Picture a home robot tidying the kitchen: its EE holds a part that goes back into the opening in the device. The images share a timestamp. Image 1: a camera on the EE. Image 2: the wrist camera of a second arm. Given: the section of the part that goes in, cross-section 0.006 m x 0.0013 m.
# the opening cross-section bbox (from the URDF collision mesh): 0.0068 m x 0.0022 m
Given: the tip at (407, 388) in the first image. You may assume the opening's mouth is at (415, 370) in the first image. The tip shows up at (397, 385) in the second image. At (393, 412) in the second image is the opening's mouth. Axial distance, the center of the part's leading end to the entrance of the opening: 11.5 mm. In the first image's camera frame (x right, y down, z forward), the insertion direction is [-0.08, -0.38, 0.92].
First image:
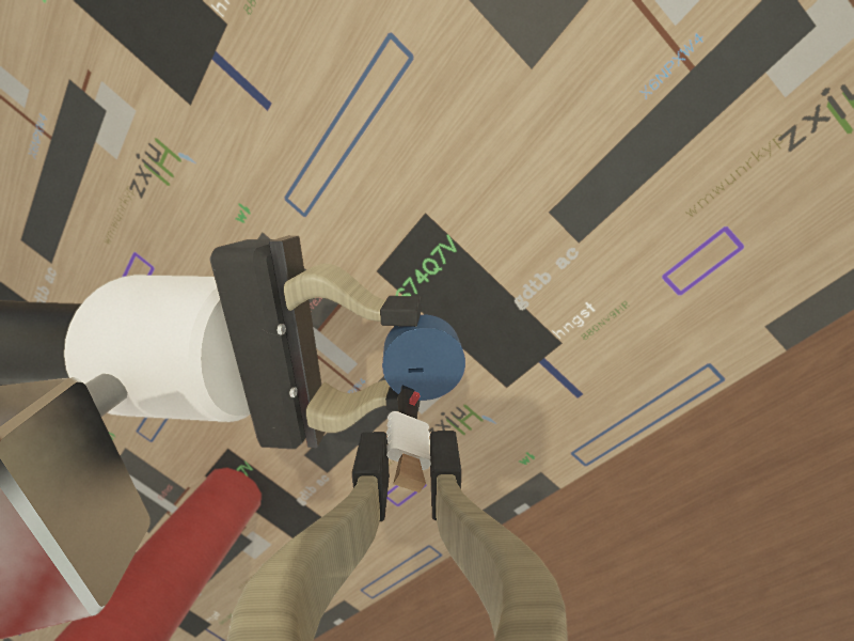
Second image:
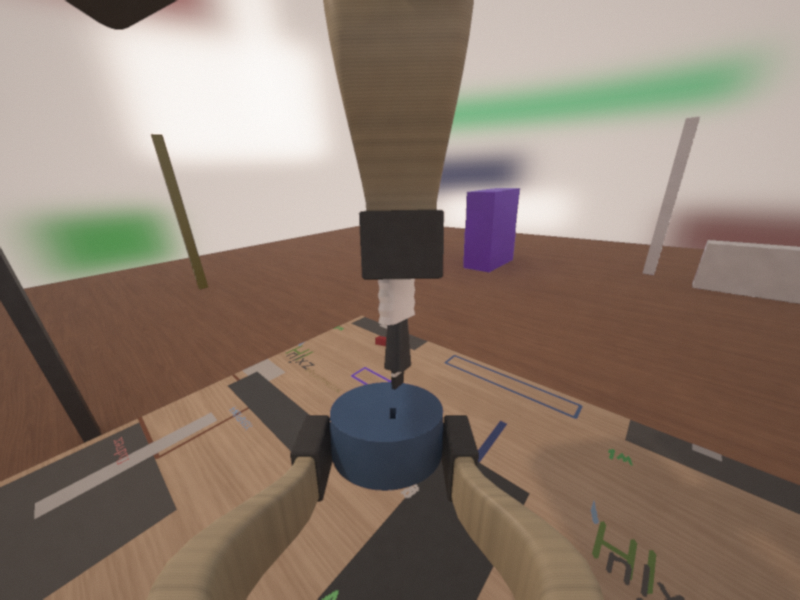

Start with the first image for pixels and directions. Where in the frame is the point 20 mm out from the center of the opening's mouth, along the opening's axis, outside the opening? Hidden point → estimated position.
(418, 396)
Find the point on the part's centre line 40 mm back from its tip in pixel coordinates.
(409, 460)
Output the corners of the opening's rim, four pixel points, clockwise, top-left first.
(408, 368), (423, 368), (423, 372), (408, 373)
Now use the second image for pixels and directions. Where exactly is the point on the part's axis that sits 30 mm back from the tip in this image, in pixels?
(397, 291)
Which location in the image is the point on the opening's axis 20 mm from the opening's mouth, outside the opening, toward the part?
(392, 355)
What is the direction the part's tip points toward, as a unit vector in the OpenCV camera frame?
[0.00, 0.98, 0.19]
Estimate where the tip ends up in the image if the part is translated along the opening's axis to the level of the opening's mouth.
(397, 419)
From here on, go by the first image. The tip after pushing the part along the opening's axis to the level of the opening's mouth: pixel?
(407, 374)
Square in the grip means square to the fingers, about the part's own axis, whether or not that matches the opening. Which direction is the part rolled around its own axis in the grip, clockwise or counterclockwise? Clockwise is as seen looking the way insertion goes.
Clockwise
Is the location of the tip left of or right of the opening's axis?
Left
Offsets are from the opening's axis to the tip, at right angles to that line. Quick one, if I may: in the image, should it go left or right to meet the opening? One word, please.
right
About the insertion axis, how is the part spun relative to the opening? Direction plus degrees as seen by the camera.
CW 28°
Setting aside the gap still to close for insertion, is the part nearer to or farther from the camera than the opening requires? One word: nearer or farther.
farther
